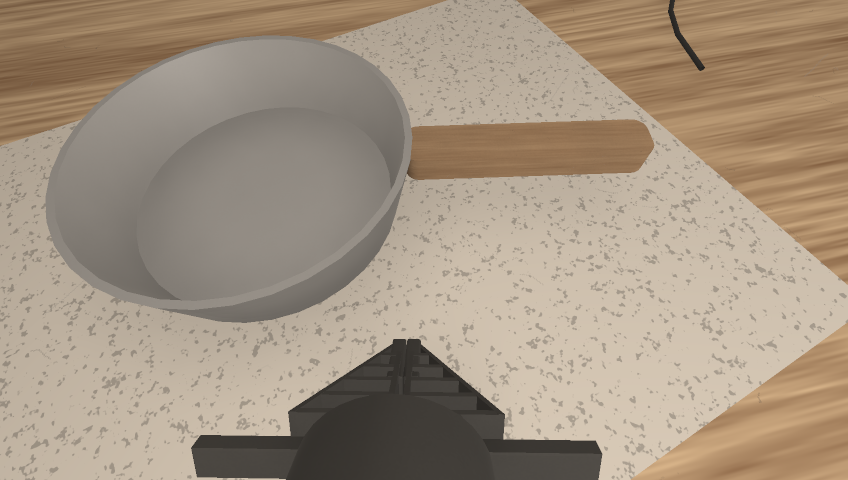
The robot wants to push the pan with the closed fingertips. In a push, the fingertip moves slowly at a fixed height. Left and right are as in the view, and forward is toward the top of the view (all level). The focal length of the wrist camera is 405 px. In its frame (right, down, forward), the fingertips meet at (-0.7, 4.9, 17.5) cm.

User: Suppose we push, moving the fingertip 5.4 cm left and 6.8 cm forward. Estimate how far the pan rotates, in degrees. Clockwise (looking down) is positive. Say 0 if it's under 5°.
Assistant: 0

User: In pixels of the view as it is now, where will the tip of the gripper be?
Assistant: (304, 222)

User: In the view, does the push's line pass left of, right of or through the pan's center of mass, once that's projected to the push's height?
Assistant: Through it
